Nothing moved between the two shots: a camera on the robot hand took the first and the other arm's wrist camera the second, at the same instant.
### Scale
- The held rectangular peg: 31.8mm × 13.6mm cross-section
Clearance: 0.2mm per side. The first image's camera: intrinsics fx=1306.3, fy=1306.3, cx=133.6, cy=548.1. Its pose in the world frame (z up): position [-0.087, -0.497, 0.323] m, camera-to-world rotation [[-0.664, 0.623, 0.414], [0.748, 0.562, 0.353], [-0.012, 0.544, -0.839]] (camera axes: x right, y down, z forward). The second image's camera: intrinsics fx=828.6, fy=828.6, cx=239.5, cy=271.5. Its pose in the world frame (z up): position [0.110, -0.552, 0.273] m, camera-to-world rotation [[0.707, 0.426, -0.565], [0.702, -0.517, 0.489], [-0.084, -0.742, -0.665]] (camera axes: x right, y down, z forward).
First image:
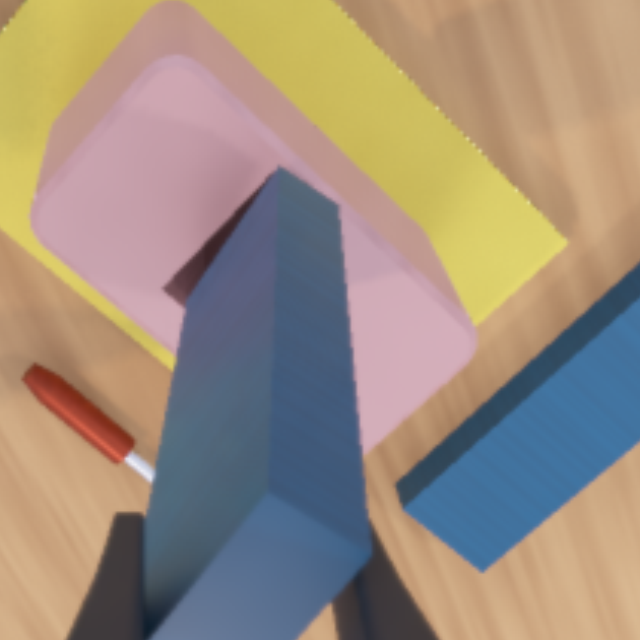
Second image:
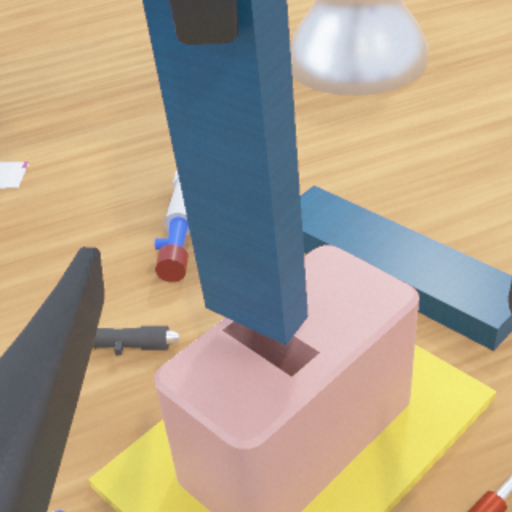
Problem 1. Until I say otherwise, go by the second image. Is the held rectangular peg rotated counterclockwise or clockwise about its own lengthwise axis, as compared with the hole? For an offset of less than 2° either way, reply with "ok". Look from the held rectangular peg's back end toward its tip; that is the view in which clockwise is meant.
counterclockwise
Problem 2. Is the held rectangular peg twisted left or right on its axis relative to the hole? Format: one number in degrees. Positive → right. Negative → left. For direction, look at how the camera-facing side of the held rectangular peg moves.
10.2
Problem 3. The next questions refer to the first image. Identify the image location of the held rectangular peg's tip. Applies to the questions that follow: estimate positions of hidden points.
(260, 253)
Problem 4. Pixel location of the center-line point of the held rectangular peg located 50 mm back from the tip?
(254, 360)
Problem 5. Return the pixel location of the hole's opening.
(240, 254)
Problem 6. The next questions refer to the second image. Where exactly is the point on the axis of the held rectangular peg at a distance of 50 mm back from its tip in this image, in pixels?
(240, 199)
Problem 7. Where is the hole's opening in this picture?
(270, 341)
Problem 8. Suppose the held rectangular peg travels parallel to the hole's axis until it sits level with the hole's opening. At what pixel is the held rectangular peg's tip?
(258, 334)
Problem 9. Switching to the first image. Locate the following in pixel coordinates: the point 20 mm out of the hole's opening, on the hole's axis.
(246, 292)
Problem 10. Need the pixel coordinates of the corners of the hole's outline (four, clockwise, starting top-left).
(272, 171), (323, 218), (210, 331), (161, 289)
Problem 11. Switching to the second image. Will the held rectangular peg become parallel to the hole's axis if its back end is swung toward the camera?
no
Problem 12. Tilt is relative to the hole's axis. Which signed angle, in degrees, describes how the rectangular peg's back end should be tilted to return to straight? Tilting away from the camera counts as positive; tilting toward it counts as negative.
+5.1°
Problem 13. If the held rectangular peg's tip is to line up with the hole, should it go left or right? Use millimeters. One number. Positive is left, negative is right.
-4
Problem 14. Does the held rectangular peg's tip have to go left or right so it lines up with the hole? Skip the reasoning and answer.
right
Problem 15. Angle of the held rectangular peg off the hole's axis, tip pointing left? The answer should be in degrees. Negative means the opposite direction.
-1.3
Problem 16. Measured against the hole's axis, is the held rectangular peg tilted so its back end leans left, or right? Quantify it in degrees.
left, 1.3°
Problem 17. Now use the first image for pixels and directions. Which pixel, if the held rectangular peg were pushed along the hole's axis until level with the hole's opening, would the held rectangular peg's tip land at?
(257, 234)
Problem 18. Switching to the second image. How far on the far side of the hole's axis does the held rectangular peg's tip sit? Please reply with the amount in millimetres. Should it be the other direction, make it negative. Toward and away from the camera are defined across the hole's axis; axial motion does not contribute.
3
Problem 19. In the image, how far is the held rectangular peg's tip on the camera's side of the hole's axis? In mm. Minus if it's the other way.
-3
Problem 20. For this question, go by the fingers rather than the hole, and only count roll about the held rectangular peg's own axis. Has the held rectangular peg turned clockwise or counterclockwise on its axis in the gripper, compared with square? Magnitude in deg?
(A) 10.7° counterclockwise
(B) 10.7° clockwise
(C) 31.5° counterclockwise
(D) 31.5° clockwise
D
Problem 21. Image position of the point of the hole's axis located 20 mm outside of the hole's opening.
(266, 298)
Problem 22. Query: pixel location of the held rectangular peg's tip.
(256, 312)
